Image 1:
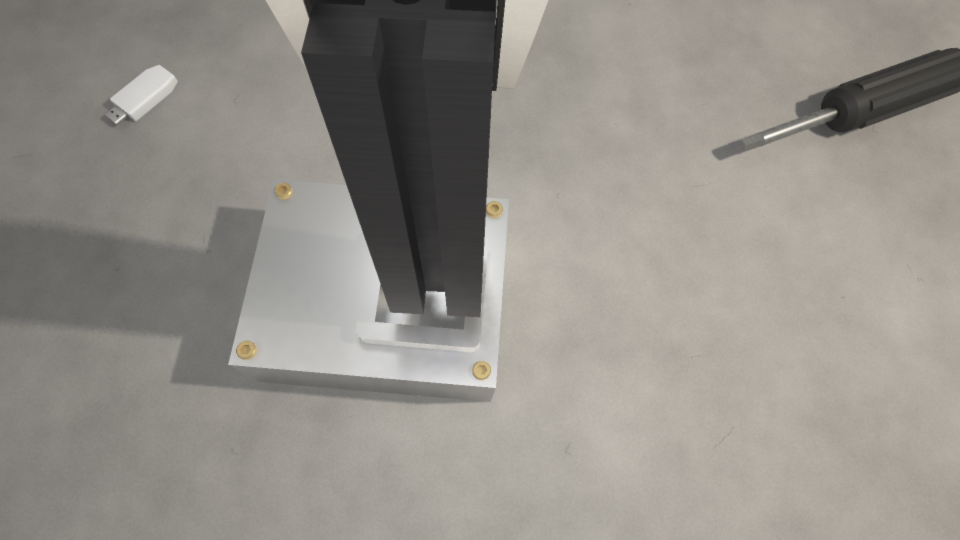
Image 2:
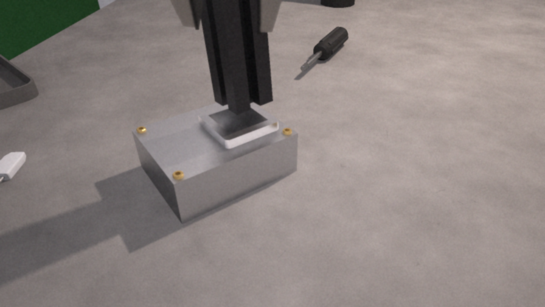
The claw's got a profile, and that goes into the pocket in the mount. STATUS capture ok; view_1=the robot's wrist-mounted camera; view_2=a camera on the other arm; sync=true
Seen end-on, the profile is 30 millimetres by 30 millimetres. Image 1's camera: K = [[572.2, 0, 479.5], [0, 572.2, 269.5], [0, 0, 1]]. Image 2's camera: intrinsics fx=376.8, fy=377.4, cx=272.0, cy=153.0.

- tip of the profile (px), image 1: (439, 274)
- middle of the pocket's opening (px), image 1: (424, 283)
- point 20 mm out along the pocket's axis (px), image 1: (421, 263)
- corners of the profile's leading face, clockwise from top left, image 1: (400, 233), (484, 238), (480, 317), (390, 312)
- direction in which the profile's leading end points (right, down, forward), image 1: [-0.02, 0.43, 0.90]
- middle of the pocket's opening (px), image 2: (237, 117)
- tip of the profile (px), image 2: (243, 101)
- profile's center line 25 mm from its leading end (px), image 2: (239, 67)
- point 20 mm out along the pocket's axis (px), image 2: (235, 92)
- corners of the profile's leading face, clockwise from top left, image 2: (214, 101), (249, 88), (273, 100), (237, 115)
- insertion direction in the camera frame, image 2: [0.01, 0.81, 0.58]
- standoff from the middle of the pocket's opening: 11.5 mm
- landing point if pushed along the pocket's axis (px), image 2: (244, 115)
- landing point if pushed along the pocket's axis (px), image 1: (439, 285)
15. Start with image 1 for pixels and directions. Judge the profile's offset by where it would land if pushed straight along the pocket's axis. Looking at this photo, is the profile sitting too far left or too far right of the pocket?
It's sitting too far right.
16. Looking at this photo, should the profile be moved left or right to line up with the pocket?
It should be moved left.
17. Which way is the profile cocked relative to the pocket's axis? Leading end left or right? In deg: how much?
0°
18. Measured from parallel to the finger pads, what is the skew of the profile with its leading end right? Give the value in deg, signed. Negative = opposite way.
1
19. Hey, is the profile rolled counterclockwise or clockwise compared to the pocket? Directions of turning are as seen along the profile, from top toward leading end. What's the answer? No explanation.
counterclockwise
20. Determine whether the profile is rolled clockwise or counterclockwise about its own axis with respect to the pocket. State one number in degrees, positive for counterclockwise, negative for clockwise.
2
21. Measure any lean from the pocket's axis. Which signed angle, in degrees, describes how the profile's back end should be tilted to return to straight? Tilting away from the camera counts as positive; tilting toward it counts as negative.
-4°
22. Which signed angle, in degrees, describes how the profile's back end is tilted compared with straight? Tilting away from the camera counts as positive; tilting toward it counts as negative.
+4°
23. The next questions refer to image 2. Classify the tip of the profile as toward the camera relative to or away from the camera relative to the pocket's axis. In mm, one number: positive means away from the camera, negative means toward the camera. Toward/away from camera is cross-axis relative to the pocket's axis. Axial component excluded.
2.8
